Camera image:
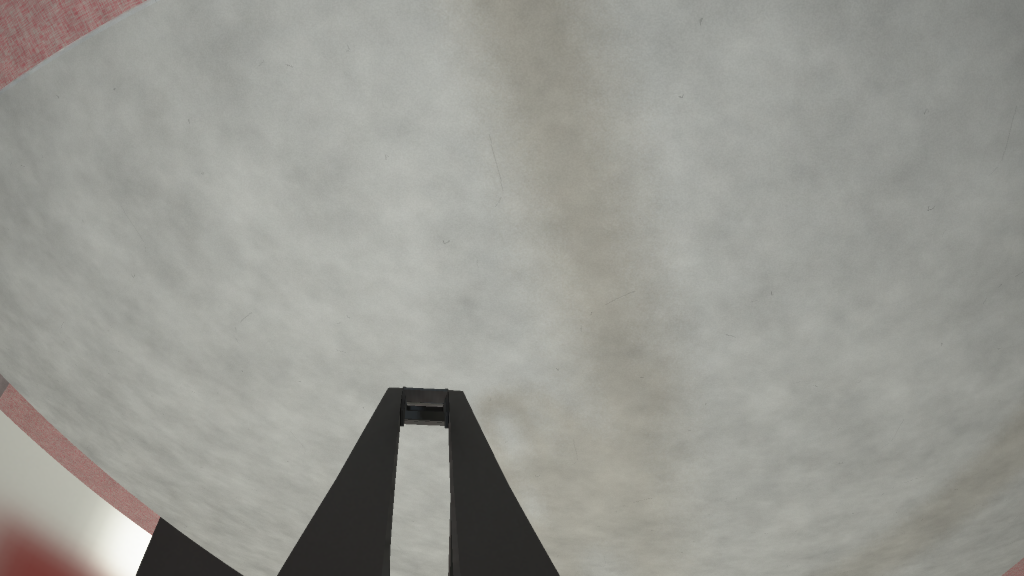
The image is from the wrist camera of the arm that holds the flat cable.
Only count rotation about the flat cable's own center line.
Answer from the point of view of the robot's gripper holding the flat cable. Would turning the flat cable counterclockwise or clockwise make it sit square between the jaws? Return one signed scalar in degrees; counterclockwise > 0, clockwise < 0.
0
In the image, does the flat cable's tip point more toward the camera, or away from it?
Away
